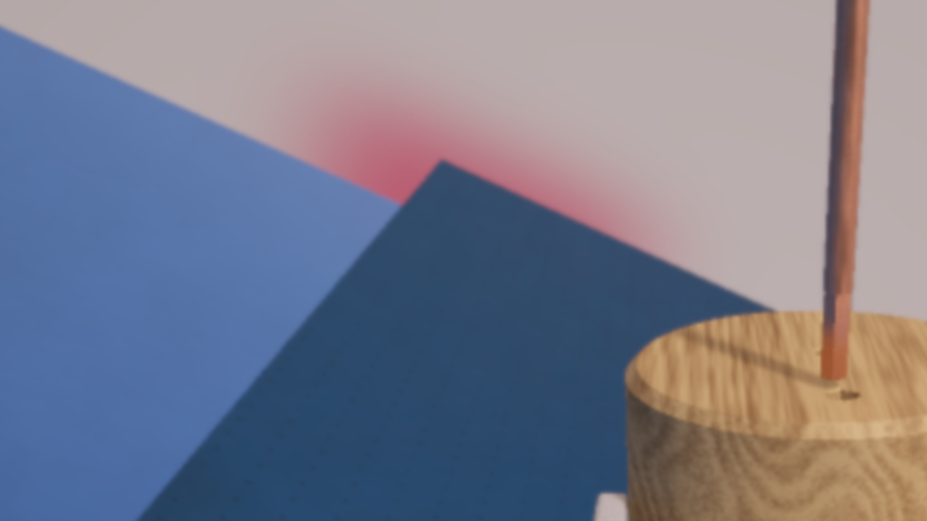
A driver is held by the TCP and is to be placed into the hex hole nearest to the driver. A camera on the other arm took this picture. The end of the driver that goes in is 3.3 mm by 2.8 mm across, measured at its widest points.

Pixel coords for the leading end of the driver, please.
(833, 375)
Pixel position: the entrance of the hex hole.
(842, 394)
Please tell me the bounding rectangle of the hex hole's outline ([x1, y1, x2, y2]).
[826, 388, 859, 400]
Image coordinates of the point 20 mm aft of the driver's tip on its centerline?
(842, 196)
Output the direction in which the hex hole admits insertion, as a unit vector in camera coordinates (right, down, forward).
[0.03, 0.89, 0.45]
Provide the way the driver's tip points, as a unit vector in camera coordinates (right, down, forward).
[0.04, 0.84, 0.54]
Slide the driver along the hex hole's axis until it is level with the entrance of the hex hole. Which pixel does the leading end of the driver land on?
(833, 387)
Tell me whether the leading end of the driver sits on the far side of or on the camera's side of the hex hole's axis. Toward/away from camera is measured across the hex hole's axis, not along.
far side
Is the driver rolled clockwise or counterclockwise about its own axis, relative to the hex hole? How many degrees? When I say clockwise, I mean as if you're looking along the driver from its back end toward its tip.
Unclear from this view: somewhere between 17 deg clockwise and 22 deg counterclockwise. I'd look again from closer, or from another side.
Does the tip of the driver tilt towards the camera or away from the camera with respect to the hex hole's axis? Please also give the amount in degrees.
5 deg away
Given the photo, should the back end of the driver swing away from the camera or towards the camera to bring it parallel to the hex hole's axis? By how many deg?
5 deg away
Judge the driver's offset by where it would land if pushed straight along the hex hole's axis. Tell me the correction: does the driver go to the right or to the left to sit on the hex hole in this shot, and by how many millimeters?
To the right, 1 millimeter
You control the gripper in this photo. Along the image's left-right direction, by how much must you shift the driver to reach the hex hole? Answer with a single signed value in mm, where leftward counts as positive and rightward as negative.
-1 mm
